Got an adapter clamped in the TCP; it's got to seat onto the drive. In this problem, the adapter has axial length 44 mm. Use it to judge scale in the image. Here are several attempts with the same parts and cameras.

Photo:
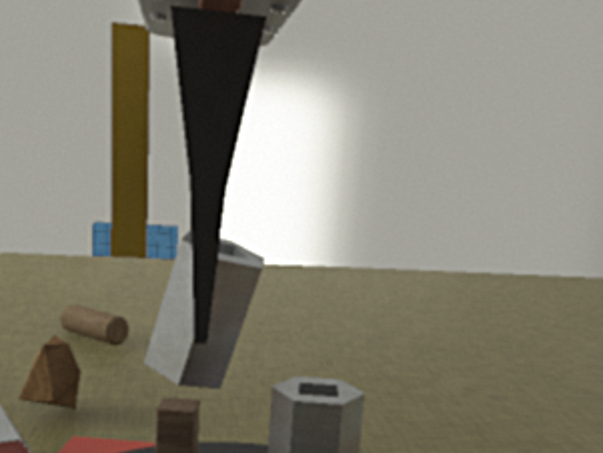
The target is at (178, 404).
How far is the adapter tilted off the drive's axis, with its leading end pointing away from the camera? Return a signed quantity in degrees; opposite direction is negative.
8
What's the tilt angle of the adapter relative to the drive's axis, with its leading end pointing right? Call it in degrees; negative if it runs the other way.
-15
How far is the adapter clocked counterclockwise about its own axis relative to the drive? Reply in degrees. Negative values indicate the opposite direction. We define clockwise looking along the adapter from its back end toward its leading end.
32
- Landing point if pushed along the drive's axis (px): (185, 398)
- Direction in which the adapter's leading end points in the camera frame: [-0.33, 0.88, 0.33]
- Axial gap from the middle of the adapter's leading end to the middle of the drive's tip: 11 mm

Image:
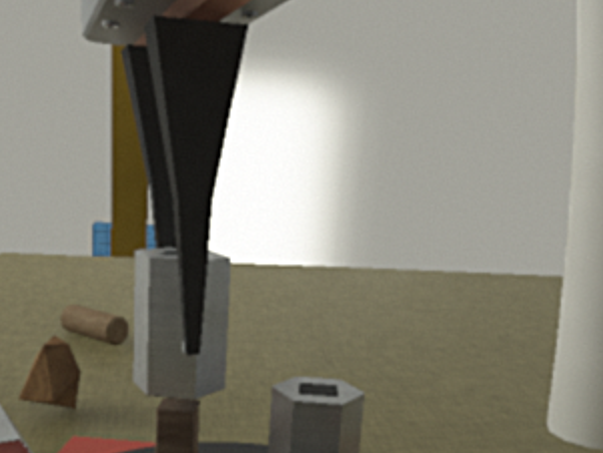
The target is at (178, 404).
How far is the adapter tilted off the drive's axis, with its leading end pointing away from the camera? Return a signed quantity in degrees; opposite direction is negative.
0
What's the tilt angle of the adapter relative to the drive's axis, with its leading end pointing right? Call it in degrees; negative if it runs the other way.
0
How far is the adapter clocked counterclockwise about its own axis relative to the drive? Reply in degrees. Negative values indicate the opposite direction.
0
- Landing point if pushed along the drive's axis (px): (178, 404)
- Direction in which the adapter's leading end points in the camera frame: [-0.07, 0.97, 0.25]
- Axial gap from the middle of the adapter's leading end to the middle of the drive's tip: 7 mm

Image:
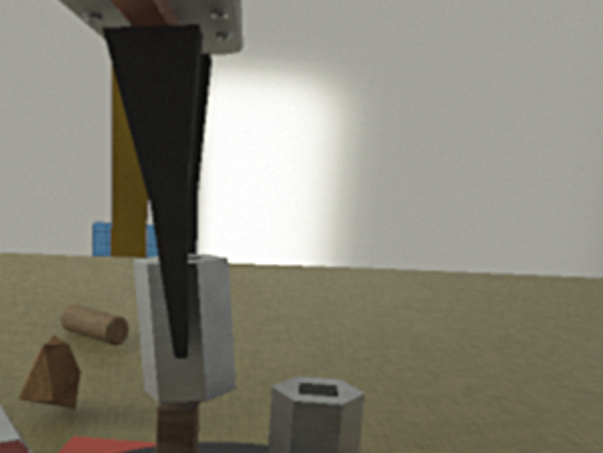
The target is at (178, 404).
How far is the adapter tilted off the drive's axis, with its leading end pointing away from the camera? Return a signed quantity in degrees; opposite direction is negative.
-2
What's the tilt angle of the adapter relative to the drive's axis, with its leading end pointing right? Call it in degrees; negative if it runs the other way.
6
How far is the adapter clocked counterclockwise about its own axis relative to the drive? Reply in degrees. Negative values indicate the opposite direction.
0
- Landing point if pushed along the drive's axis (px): (189, 405)
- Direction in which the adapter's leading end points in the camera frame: [0.04, 0.97, 0.22]
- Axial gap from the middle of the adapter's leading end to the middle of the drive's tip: 5 mm

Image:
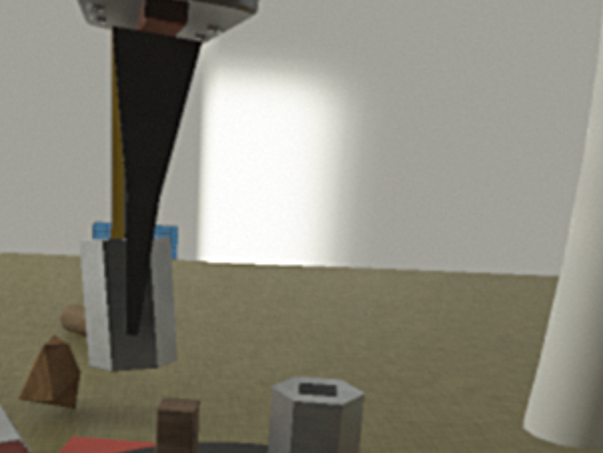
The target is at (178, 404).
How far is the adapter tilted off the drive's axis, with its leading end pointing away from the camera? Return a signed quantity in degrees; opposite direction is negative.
-6
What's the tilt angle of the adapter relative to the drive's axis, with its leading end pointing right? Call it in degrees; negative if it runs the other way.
5
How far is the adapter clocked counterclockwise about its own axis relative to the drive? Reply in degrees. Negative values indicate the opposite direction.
16
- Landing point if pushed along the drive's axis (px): (133, 384)
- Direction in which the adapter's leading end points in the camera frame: [0.03, 0.98, 0.17]
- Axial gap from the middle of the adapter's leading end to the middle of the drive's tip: 8 mm

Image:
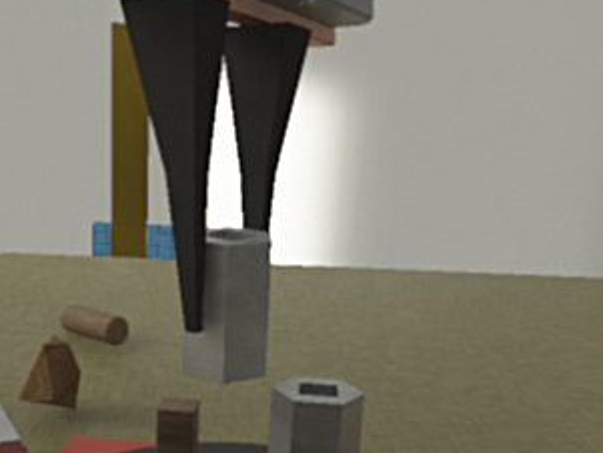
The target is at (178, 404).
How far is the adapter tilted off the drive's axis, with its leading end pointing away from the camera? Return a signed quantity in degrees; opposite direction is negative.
5
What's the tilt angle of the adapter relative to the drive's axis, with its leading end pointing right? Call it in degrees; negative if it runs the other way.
1
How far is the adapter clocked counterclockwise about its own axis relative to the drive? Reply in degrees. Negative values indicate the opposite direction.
-24
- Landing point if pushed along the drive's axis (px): (223, 406)
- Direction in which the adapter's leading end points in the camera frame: [-0.06, 0.94, 0.34]
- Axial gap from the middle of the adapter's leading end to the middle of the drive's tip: 14 mm

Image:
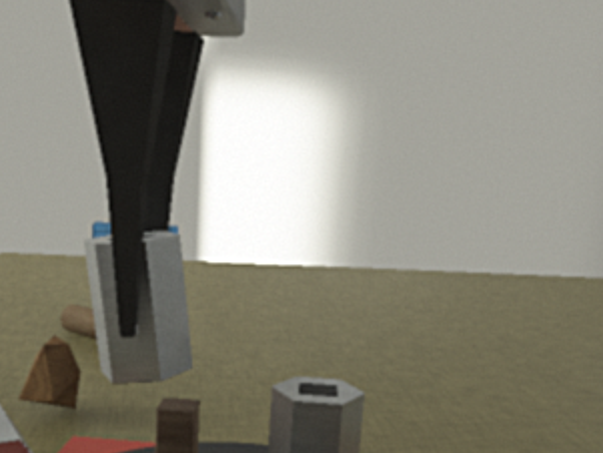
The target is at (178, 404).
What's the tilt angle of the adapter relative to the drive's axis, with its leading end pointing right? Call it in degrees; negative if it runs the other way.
7
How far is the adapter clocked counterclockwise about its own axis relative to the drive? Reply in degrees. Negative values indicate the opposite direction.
0
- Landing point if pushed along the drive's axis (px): (146, 403)
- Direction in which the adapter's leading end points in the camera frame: [0.06, 0.96, 0.26]
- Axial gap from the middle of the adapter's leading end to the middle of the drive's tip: 11 mm

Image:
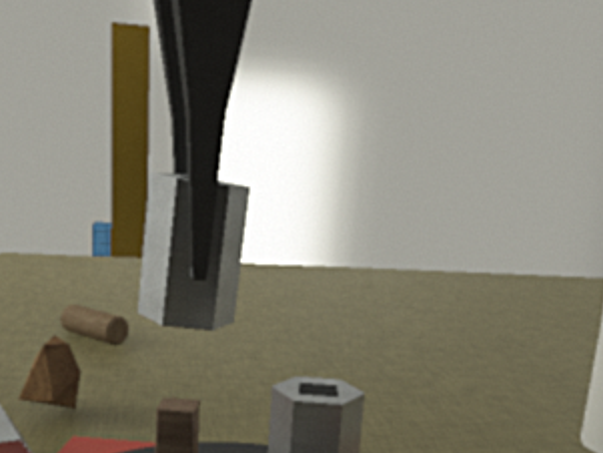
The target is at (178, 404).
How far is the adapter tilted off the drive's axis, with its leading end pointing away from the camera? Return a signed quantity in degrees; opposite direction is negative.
1
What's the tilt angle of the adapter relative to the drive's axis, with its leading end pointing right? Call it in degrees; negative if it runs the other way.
-4
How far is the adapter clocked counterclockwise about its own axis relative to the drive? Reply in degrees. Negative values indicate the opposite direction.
12
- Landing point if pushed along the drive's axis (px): (183, 407)
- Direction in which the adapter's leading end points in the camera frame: [-0.14, 0.96, 0.25]
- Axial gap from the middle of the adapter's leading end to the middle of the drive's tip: 30 mm

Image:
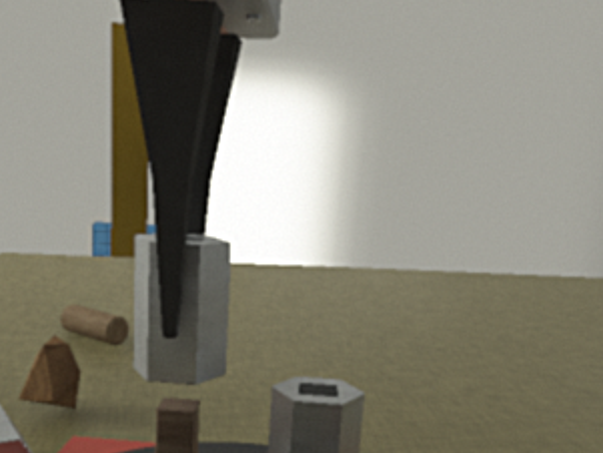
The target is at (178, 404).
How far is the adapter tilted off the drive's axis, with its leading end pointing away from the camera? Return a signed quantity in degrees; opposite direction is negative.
0
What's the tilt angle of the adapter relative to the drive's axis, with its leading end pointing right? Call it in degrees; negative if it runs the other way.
0
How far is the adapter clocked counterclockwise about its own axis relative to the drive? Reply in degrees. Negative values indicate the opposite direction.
0
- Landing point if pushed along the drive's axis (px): (178, 404)
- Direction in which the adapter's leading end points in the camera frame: [-0.06, 0.97, 0.25]
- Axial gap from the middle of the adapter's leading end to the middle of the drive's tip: 12 mm
